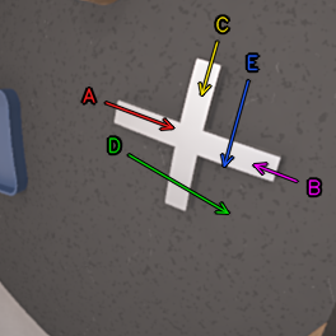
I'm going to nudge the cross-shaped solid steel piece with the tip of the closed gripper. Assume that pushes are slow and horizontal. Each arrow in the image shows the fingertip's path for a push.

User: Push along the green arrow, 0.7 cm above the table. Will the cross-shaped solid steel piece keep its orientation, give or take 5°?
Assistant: No
